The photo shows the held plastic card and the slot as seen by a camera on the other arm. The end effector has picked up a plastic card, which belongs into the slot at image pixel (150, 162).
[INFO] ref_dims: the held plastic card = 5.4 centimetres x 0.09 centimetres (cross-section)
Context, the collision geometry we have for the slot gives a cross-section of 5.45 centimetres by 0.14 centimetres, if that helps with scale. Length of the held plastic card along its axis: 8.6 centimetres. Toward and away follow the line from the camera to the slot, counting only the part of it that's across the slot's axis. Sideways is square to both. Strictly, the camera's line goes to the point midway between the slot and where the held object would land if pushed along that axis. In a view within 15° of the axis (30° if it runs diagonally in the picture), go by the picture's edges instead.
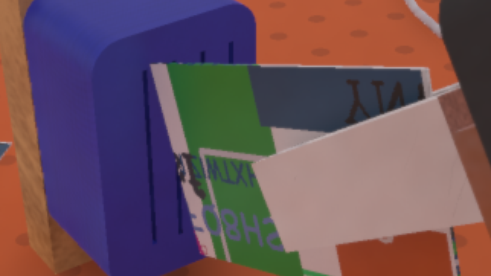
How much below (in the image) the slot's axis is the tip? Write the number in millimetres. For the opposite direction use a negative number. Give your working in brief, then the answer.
Tip at (176, 161), slot at (150, 162)
Gap along the axis ≈ 9.3 mm
Pushed straight in, it lands at (158, 147)
Its miss has a component of 17.1 px toward the top of the picture
Scale that way ≈ 3.74 px/mm
Offset = 17.1 / 3.74 = 4.6 mm
Final answer: -4.6
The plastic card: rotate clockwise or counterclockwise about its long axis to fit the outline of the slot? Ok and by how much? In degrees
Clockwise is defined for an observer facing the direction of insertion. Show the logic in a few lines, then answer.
Across its tip, its midline runs from (152, 68) to (200, 248)
Matched to the slot, that would run from (155, 66) to (196, 250)
So it's rolled about 3° counterclockwise
Final answer: Clockwise, 3°
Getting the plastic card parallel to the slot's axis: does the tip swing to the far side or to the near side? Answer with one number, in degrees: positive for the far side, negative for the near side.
-9
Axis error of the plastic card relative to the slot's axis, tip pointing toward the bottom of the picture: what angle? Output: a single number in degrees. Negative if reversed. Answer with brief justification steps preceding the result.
Tip at (176, 161)
20 mm back along its center line: (226, 169)
If it were straight, that would be at (219, 195)
The difference has a component of 24.1 px toward the top of the picture
At about 4.11 px/mm, that's 24.1 / 4.11 = 5.9 mm
Its rear end leans asin(5.9 / 20) = 17° that way, so its tip points toward the bottom of the picture
Final answer: 17
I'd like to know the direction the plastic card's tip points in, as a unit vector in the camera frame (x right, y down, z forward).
[-0.51, -0.20, 0.83]
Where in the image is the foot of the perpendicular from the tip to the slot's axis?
(168, 177)
